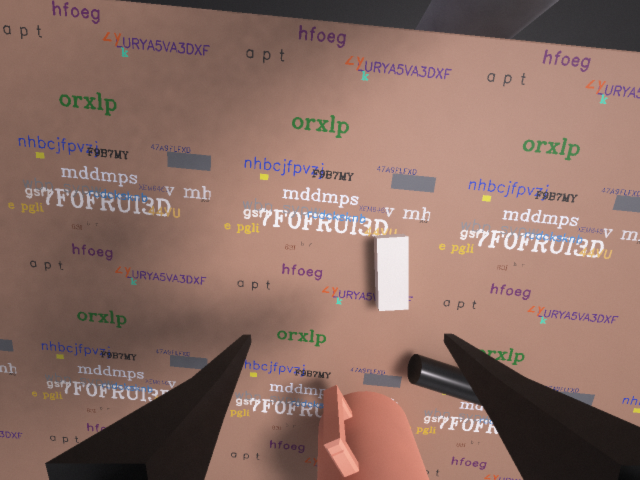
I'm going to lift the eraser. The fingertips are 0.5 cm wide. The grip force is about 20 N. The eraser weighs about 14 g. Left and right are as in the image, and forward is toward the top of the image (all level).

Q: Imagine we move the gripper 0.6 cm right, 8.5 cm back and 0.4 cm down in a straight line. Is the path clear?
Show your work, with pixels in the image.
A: Path of the gripper's tip: (347, 337) to (353, 478)
Height above the table: 9.9 cm to 9.5 cm
Nothing is in the way.
Answer: Yes
